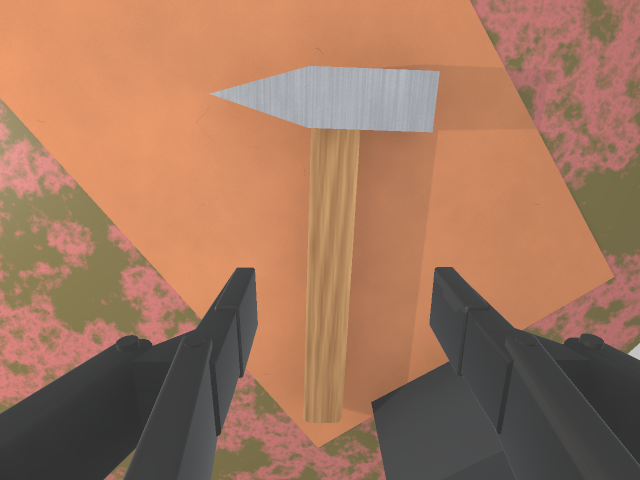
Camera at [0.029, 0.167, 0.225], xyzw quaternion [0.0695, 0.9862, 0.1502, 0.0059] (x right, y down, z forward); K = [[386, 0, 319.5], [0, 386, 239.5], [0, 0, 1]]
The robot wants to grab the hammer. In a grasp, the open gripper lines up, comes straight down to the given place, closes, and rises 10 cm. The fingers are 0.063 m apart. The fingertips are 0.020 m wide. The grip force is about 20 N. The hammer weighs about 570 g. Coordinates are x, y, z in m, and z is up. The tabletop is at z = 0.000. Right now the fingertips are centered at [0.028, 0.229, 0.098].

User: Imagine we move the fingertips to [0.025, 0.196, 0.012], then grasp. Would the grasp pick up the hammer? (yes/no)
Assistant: yes

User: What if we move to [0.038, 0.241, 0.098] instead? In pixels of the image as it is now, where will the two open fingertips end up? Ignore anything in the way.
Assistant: [233, 329] and [403, 328]

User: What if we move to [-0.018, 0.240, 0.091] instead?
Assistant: [382, 300] and [546, 299]
